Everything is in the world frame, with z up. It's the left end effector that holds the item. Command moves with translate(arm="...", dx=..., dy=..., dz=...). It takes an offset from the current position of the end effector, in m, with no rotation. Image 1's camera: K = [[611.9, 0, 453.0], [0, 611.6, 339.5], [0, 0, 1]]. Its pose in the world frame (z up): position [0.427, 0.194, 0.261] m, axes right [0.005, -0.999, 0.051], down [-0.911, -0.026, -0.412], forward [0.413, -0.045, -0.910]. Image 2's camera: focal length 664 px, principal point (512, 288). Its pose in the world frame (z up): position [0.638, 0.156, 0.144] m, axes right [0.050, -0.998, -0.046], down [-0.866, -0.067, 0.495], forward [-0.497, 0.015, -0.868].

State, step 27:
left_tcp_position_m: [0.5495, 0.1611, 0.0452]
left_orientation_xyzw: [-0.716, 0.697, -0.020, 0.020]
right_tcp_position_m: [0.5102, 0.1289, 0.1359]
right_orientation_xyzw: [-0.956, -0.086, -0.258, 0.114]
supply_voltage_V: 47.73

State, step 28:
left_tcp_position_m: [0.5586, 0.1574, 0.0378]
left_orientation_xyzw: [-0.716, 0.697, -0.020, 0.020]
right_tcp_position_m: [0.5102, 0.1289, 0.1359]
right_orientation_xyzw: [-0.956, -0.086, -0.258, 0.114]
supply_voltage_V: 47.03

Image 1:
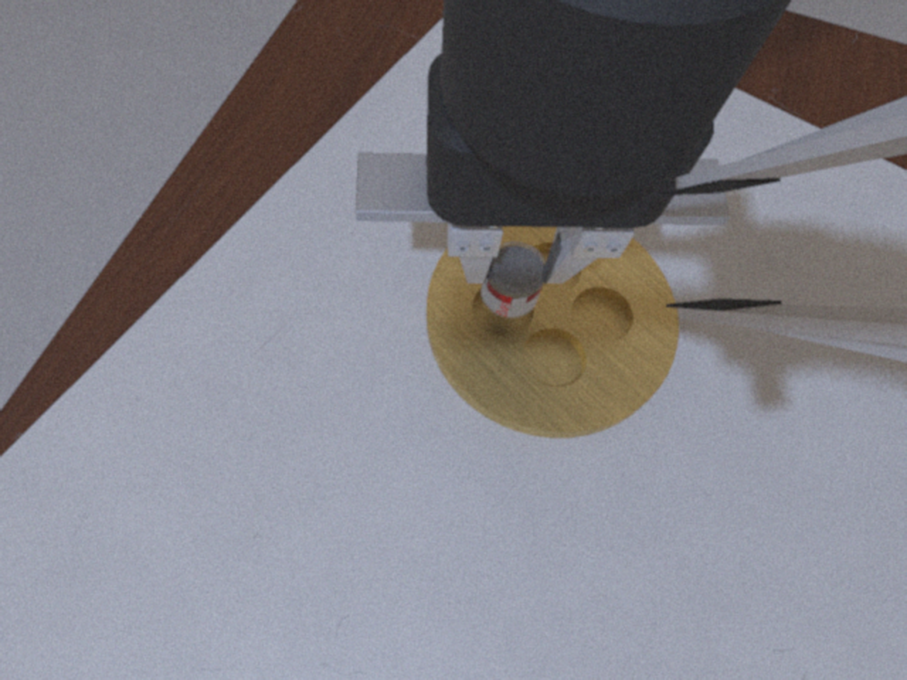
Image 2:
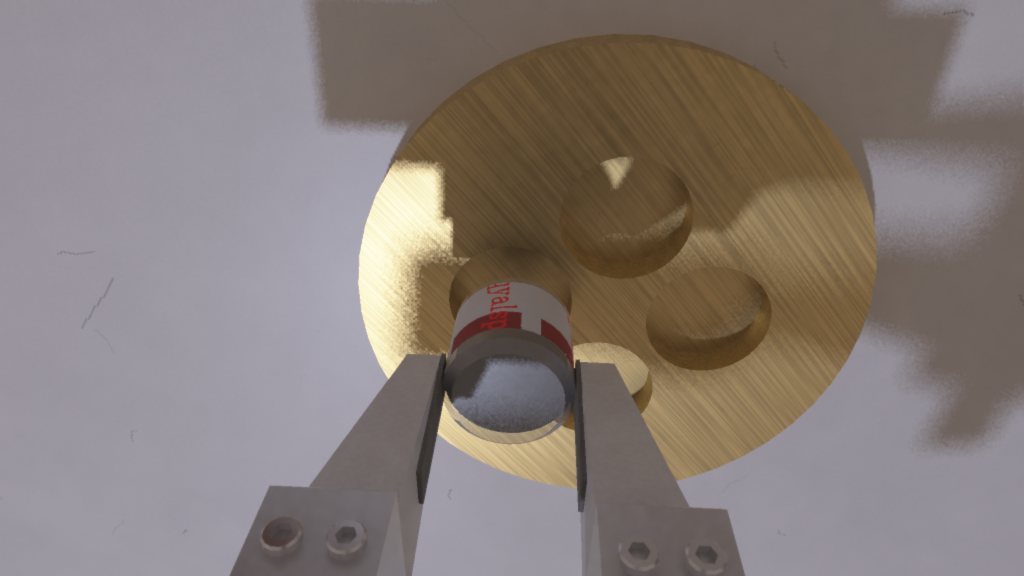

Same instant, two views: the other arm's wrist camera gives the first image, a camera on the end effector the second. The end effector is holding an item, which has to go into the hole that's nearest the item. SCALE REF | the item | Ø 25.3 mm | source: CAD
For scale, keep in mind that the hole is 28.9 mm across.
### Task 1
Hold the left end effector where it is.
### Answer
translate(arm="left", dx=0.0000, dy=0.0000, dz=0.0000)
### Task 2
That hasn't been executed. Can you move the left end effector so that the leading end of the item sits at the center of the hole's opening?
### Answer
translate(arm="left", dx=-0.0008, dy=0.0012, dz=-0.0104)
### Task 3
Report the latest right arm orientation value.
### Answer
[-0.956, -0.086, -0.258, 0.114]
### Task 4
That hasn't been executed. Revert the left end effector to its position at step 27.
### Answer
translate(arm="left", dx=-0.0091, dy=0.0037, dz=0.0074)
